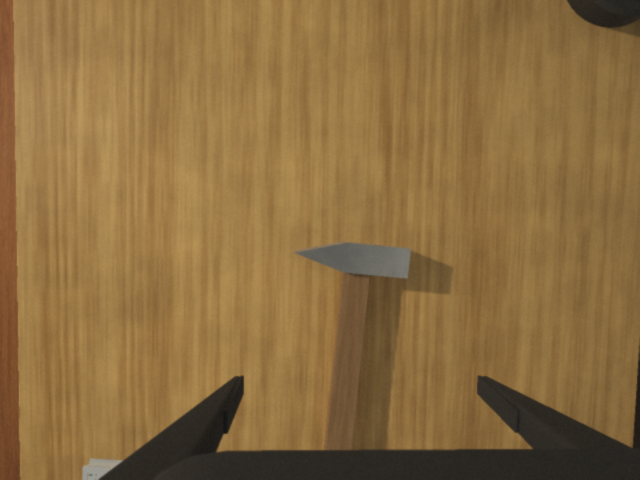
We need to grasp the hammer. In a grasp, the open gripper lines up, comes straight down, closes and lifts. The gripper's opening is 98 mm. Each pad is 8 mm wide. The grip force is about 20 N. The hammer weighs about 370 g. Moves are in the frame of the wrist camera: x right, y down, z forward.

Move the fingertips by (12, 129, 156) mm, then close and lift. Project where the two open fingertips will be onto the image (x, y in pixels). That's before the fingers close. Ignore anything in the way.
(297, 456) and (408, 456)

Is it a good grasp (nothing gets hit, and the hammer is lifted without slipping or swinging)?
No

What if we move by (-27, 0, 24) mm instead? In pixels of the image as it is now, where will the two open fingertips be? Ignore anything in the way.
(199, 363) and (400, 364)
